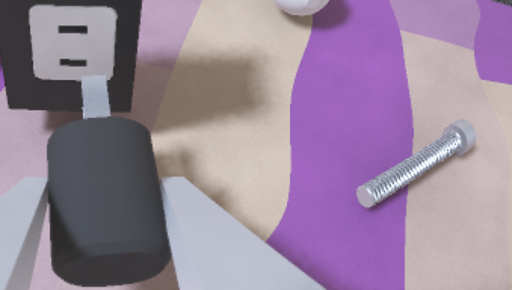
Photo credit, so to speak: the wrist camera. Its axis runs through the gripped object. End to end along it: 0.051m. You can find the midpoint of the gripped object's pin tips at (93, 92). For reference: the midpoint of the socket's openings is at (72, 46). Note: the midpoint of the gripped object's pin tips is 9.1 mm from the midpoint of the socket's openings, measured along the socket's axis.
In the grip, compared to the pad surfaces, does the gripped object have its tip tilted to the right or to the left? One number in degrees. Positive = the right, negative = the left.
-5
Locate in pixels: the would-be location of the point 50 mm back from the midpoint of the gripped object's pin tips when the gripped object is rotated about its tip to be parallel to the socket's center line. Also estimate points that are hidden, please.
(90, 268)
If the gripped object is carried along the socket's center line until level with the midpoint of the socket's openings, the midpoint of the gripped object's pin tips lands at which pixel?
(94, 67)
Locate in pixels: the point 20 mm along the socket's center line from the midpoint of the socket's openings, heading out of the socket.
(69, 104)
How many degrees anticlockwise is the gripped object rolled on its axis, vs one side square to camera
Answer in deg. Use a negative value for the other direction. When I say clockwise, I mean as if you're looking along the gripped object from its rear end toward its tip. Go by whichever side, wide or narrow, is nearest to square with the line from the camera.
-3
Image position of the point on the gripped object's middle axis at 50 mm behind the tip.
(112, 267)
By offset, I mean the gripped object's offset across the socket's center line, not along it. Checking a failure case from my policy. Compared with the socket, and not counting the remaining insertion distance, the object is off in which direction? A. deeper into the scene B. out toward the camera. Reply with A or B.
A
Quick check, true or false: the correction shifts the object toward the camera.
True
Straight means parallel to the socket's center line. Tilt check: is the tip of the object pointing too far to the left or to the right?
left
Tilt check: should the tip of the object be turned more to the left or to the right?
right
